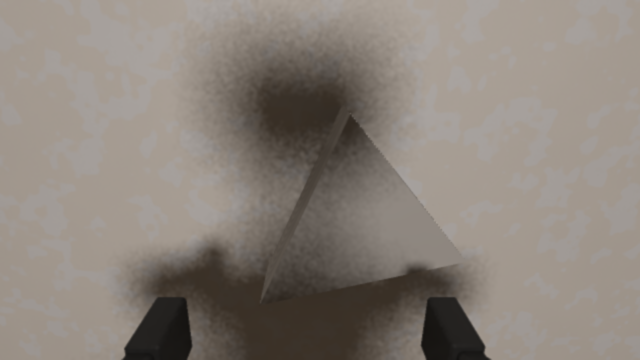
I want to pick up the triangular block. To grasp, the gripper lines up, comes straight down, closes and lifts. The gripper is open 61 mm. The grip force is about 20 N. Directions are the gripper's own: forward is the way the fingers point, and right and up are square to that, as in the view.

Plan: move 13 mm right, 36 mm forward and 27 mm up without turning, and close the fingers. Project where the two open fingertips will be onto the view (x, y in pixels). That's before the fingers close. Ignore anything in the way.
(256, 179) and (437, 181)

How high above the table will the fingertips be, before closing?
9 mm

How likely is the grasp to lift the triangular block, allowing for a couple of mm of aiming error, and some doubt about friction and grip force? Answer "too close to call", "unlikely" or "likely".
too close to call

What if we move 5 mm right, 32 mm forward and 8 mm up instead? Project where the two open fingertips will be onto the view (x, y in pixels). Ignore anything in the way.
(232, 236) and (411, 237)

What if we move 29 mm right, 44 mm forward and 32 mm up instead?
(305, 157) and (476, 159)

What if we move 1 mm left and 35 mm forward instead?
(221, 251) and (391, 251)

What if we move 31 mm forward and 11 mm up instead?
(217, 229) and (399, 230)
